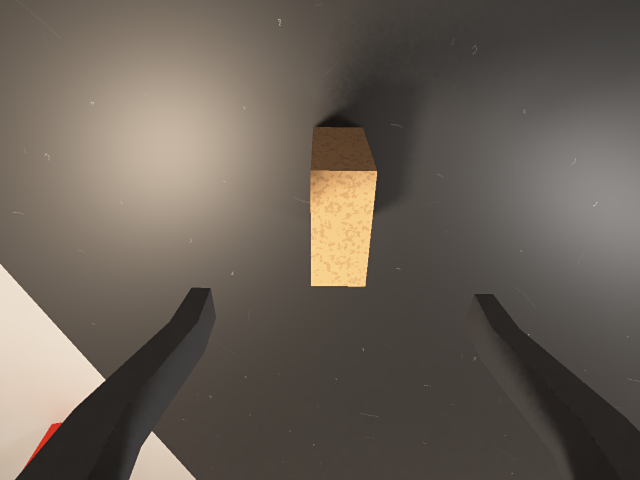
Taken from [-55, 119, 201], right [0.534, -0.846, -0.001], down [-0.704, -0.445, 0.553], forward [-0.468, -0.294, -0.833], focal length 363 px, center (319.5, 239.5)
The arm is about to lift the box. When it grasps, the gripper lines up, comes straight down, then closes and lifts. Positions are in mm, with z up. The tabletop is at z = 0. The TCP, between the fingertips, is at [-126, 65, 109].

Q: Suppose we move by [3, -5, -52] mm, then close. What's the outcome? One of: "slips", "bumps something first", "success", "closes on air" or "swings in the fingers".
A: success

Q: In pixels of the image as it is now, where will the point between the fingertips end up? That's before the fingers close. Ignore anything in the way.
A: [348, 228]

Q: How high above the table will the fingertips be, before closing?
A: 57 mm
